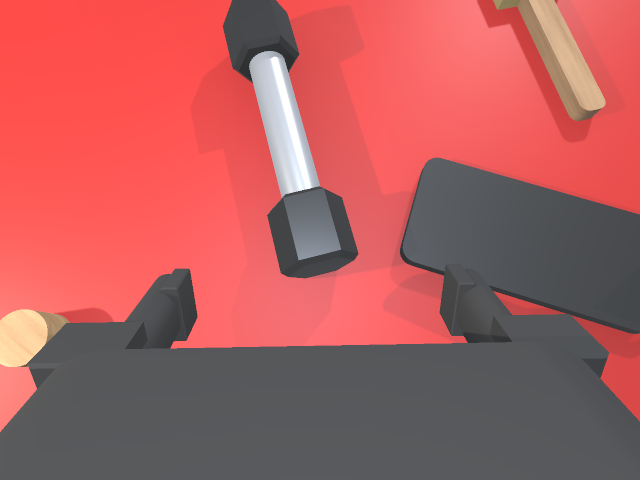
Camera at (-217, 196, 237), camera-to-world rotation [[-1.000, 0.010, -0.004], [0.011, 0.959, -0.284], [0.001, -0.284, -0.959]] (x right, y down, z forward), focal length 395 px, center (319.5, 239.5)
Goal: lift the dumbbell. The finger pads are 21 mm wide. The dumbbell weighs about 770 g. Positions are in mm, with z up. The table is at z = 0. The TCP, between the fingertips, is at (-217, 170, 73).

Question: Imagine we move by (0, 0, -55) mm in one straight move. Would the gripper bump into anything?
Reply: No

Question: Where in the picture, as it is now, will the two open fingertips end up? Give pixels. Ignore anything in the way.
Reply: (224, 309) and (412, 305)

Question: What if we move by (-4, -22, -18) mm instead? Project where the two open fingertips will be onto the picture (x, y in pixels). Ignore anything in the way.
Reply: (218, 253) and (435, 249)

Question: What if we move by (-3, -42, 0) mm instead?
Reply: (208, 199) and (439, 196)

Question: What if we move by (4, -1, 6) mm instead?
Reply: (178, 289) and (435, 285)

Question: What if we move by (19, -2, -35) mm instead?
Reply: (178, 299) and (384, 296)
